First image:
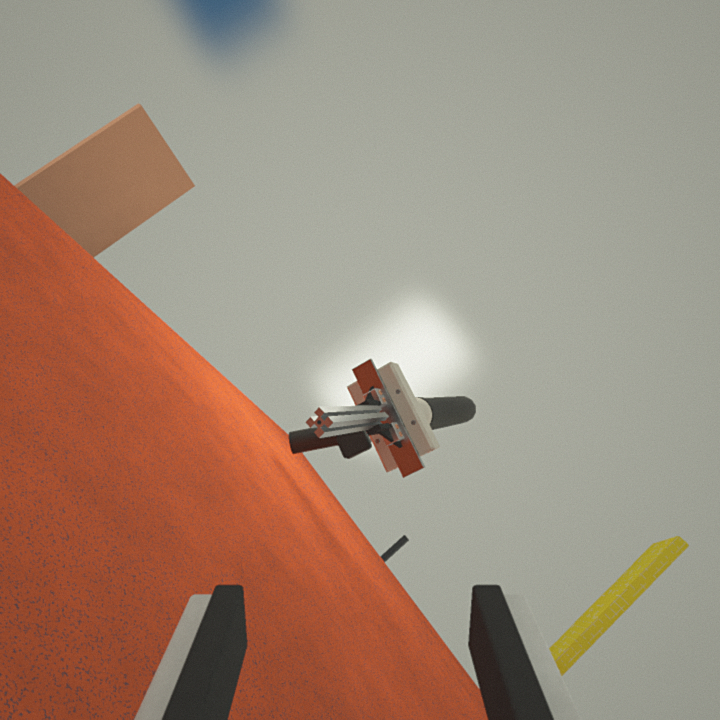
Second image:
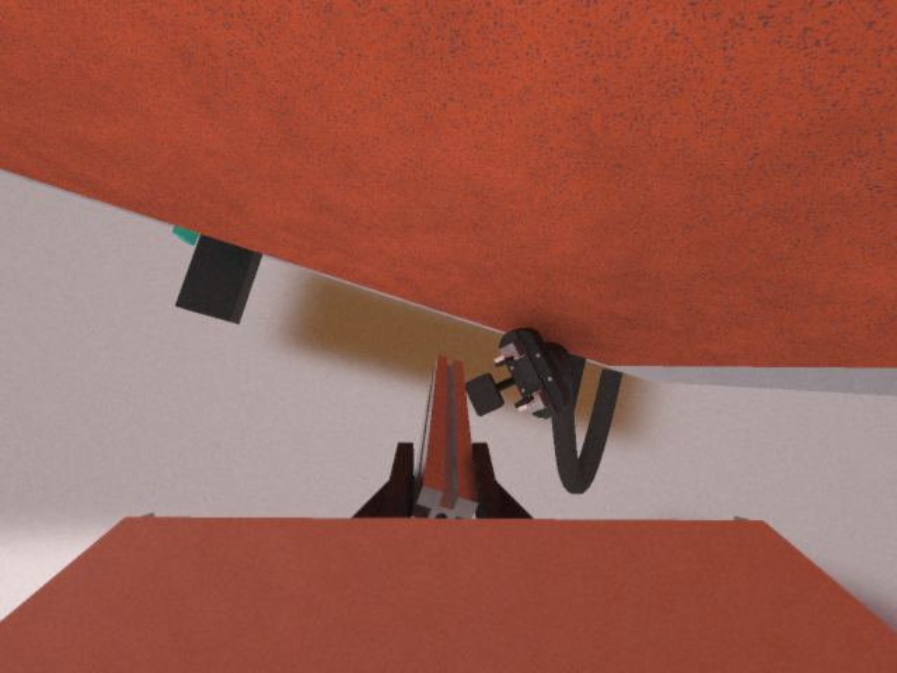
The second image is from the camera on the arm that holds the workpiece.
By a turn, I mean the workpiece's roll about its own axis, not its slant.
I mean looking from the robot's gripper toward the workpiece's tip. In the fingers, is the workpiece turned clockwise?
yes
